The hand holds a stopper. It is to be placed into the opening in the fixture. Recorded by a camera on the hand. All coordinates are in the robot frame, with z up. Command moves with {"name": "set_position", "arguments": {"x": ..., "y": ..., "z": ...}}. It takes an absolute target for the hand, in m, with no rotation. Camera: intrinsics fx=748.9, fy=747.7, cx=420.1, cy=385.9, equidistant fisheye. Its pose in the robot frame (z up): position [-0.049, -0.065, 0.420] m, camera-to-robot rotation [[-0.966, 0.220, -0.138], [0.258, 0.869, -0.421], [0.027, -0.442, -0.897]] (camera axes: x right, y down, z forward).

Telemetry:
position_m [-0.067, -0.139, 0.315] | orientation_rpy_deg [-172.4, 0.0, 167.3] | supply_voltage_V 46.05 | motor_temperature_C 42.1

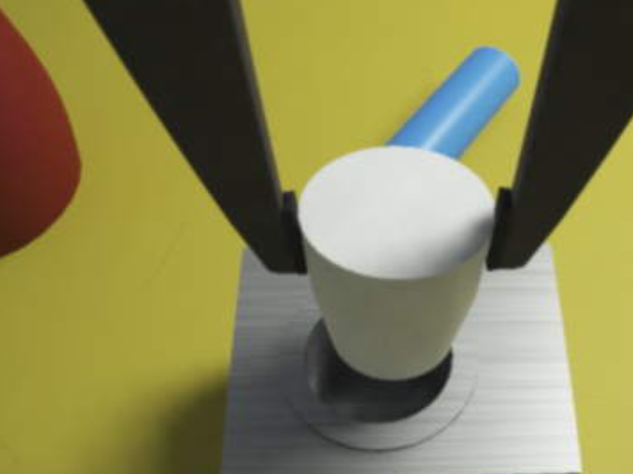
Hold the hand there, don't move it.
{"name": "set_position", "arguments": {"x": -0.067, "y": -0.139, "z": 0.315}}
